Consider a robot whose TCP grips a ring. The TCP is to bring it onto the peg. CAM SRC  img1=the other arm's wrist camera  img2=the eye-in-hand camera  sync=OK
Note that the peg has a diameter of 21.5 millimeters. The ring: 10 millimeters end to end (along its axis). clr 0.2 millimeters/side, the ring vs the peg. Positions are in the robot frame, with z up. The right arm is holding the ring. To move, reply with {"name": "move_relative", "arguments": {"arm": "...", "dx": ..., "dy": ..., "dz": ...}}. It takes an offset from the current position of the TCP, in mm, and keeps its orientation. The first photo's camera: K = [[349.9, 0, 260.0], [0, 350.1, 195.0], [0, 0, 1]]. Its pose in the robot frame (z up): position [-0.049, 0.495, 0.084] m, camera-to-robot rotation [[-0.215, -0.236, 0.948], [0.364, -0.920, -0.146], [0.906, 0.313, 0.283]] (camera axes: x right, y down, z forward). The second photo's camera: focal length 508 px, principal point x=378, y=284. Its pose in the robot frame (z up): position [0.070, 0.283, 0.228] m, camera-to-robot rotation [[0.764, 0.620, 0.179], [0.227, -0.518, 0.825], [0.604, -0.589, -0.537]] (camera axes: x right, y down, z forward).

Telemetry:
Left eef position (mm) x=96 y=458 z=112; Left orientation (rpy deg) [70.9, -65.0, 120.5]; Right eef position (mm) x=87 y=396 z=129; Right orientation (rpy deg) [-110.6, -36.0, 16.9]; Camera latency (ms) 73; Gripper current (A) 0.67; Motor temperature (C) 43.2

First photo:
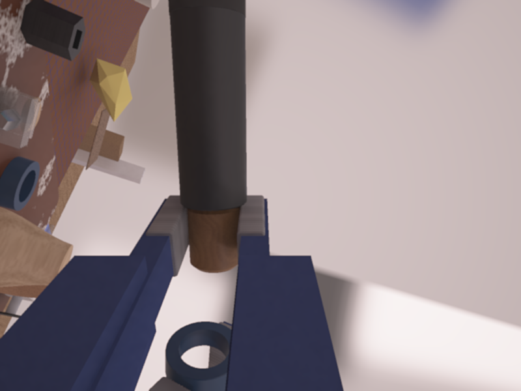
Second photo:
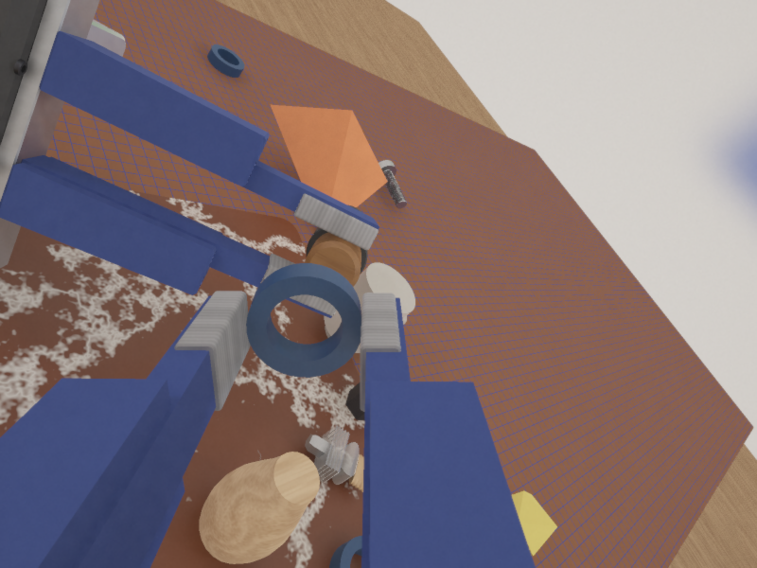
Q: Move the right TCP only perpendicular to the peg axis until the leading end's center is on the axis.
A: {"name": "move_relative", "arguments": {"arm": "right", "dx": 1, "dy": 2, "dz": 6}}
